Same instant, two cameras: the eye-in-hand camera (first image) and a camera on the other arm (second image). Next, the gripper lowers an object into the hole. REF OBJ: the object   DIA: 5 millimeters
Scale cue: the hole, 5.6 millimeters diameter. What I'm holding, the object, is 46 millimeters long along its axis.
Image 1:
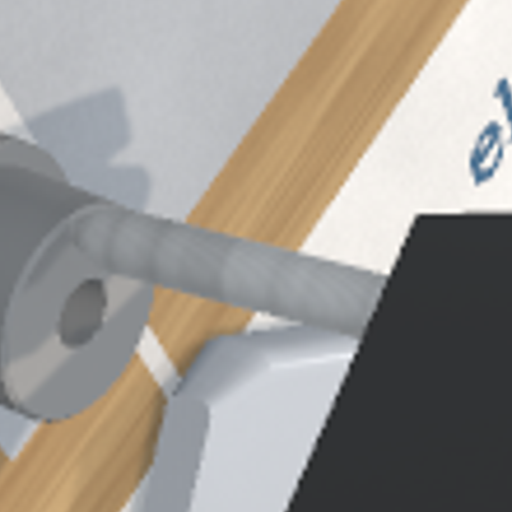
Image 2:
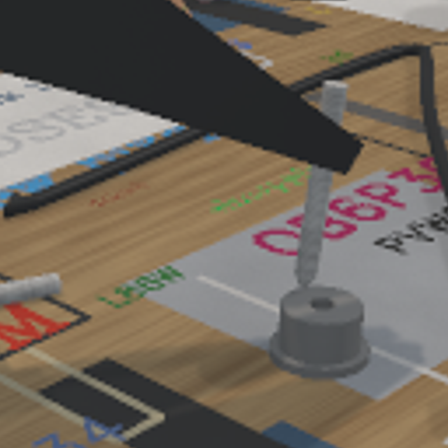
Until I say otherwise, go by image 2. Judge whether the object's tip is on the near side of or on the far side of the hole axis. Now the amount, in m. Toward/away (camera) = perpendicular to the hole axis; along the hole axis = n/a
0.0070 m to the far side

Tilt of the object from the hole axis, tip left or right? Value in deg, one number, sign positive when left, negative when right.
+5

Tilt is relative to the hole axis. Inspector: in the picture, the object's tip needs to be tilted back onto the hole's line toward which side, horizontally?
Right

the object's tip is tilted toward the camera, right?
yes

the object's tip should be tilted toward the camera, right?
no
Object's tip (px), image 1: (74, 229)
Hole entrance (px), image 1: (84, 314)
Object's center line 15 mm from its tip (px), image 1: (248, 274)
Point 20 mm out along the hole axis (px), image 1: (294, 399)
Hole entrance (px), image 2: (322, 303)
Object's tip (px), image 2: (303, 287)
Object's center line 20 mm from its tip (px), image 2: (317, 201)
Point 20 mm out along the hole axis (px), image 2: (327, 218)
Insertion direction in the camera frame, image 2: [0.01, 0.90, 0.44]
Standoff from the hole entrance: 0.0003 m
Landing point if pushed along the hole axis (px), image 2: (303, 288)
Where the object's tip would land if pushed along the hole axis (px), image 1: (72, 228)
